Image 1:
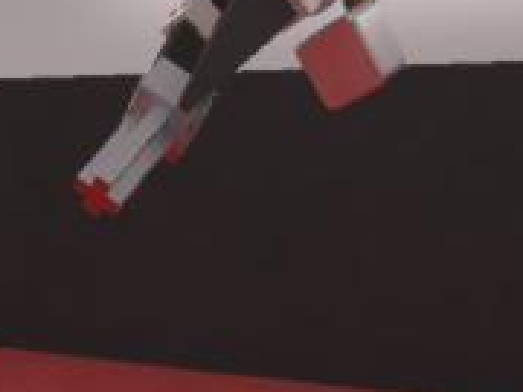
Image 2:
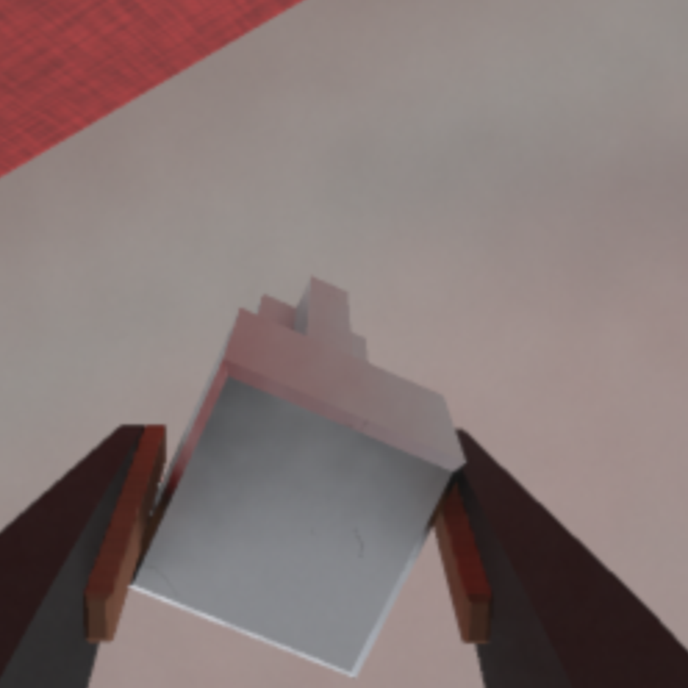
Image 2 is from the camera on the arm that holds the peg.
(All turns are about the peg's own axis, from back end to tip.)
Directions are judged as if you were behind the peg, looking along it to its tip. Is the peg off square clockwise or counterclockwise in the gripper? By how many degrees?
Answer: 23° clockwise

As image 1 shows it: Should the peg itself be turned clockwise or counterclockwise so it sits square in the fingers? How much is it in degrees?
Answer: 23° clockwise

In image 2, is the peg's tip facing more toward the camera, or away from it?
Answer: Away

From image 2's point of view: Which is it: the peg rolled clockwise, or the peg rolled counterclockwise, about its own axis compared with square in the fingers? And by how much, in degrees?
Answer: 23° clockwise

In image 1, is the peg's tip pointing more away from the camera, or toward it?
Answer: Toward
